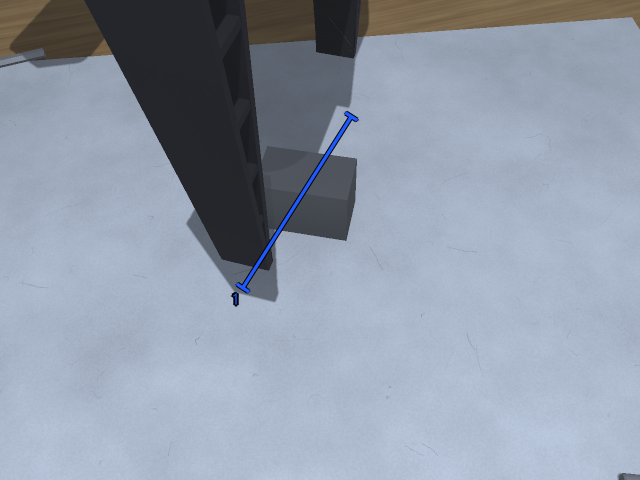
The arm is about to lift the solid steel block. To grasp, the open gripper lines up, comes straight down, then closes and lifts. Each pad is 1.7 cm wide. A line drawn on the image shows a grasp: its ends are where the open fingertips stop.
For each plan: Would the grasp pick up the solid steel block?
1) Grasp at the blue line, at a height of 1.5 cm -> Yes
